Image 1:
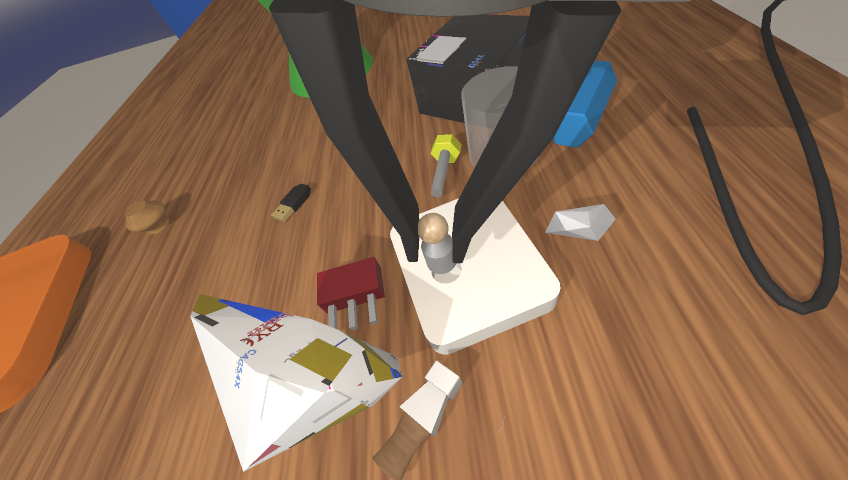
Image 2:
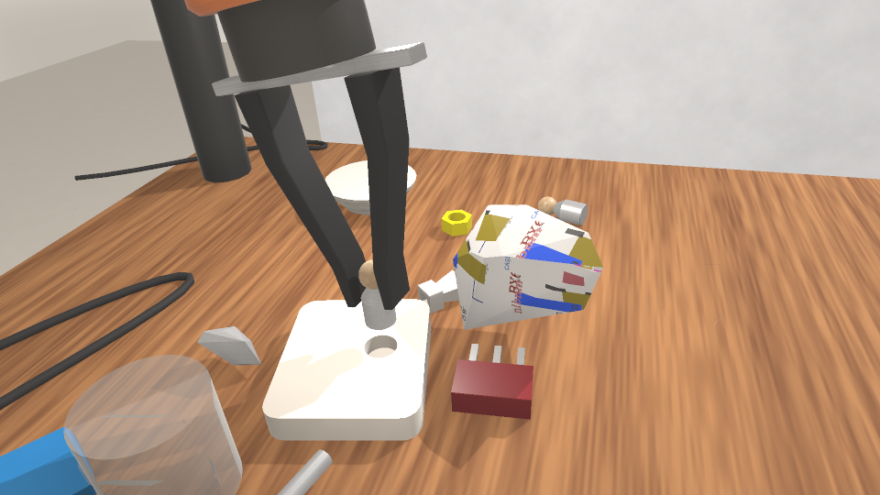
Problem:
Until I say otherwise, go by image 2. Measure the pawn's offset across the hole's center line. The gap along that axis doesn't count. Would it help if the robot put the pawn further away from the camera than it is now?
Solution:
No
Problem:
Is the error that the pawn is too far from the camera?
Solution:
Yes
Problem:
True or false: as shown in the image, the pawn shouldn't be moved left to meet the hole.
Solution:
False
